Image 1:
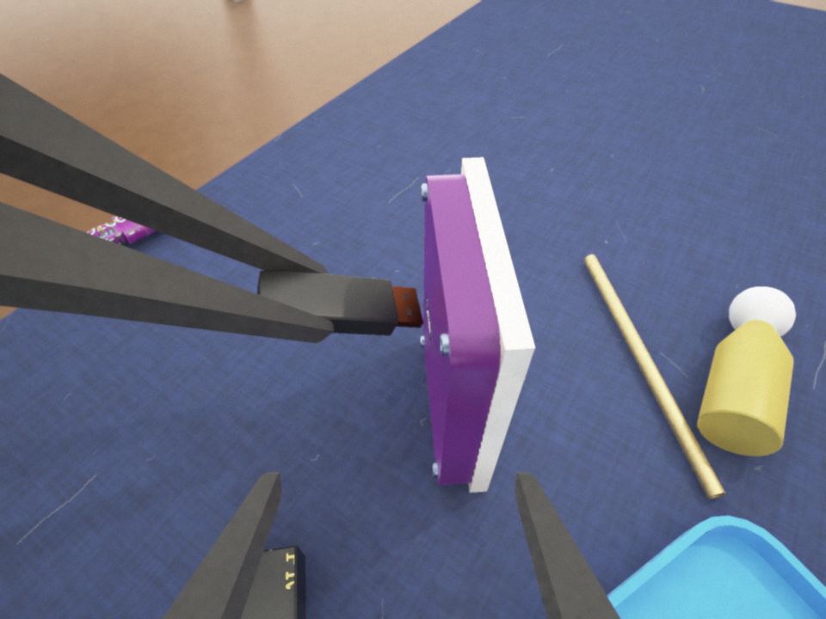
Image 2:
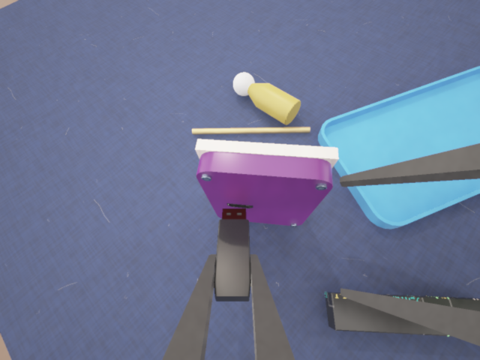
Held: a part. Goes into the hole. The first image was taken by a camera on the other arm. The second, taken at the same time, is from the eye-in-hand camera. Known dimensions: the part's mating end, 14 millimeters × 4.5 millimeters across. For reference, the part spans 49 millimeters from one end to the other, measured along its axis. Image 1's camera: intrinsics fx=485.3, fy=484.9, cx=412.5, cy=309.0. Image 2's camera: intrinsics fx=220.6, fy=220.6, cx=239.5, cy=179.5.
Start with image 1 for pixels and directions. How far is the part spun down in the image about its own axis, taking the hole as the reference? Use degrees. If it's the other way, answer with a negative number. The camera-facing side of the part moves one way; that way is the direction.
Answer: 2
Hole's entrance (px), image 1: (428, 318)
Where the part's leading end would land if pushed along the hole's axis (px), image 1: (427, 308)
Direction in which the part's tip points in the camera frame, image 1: [0.92, 0.06, 0.38]
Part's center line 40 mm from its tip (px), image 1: (290, 300)

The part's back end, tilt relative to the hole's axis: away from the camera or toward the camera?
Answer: Toward
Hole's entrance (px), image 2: (240, 206)
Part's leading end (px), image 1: (417, 309)
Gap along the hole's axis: 3.3 mm

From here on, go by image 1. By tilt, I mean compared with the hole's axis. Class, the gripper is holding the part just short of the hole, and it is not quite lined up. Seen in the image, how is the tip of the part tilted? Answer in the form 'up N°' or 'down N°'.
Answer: down 7°
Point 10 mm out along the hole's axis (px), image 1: (397, 320)
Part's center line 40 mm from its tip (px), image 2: (232, 278)
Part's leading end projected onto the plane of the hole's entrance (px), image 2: (235, 205)

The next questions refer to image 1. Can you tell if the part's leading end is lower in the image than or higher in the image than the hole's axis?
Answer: Higher

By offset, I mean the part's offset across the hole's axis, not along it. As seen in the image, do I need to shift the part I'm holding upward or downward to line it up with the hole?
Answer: downward
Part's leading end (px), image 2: (234, 210)
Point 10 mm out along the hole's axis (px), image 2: (238, 222)
